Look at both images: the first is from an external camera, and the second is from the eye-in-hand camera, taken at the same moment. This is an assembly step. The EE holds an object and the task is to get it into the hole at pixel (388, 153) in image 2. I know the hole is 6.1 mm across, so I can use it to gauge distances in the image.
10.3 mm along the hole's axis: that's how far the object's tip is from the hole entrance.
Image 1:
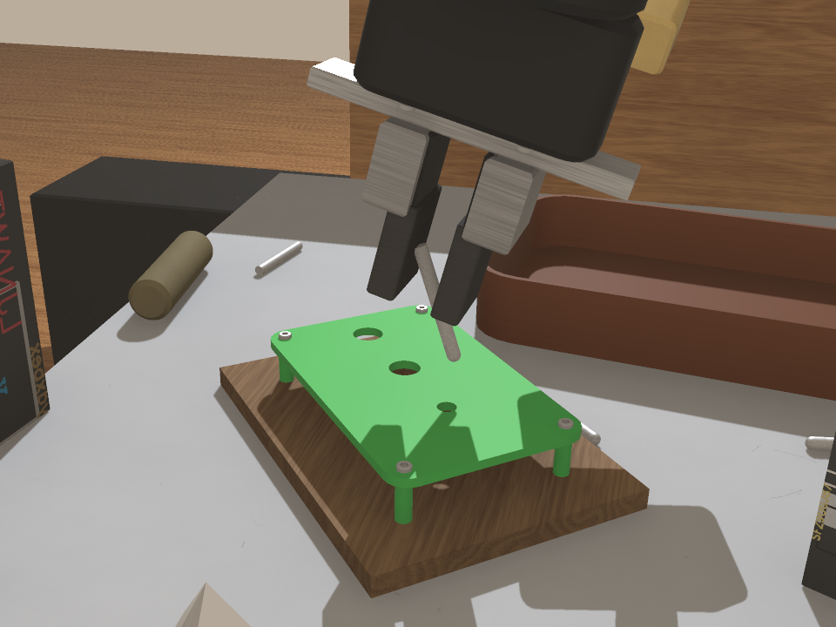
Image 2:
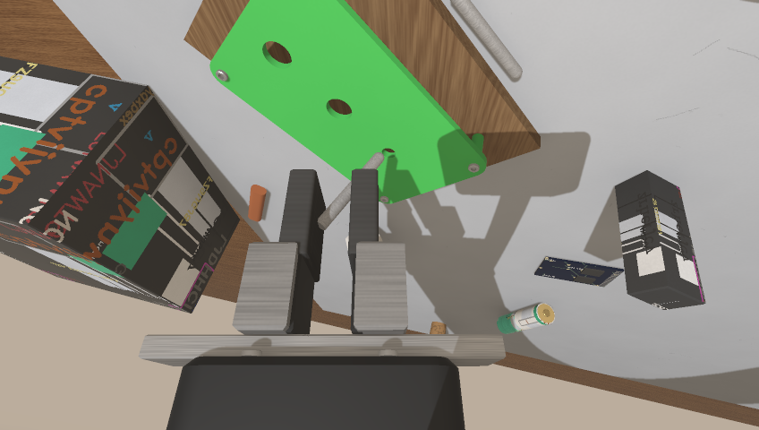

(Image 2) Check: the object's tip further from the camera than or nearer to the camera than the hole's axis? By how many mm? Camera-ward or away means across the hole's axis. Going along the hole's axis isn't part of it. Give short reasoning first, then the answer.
Image 2: leading end at (381, 154), hole at (388, 153)
Image 1: leading end at (455, 361), hole at (446, 406)
Let g be the gap along the axis, d the offset away from image 2's camera, and s the offset to the right in image 2
s ≈ -2.6 mm
In image 2 it looks 1.3 mm out along the axis: 0.77 g + 0.63 d + 0.01 s = 1.3
In image 1 it looks 14.2 mm out along the axis: 0.87 g - 0.45 d - 0.21 s = 14.2
Solving: g = 10.3 mm, d = -10.5 mm
Answer: Nearer, 10.5 mm
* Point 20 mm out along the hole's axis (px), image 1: (449, 347)
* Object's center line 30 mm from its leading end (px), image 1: (427, 270)
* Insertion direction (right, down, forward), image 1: [-0.02, 0.91, 0.41]
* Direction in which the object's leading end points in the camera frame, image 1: [0.29, 0.91, 0.28]
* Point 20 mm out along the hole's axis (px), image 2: (377, 190)
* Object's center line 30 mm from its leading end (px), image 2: (334, 209)
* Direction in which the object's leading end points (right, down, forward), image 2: [0.55, -0.71, 0.43]
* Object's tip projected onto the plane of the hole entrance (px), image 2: (387, 135)
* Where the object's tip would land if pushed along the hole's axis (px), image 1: (454, 390)
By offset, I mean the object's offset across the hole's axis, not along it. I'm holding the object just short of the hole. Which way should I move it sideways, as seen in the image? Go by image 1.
Left.
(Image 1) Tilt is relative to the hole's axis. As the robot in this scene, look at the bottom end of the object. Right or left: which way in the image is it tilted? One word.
right
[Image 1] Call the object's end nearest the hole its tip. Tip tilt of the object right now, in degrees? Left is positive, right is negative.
-18°
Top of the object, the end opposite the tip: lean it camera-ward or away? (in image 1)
Camera-ward
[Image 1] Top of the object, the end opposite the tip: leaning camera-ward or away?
Away
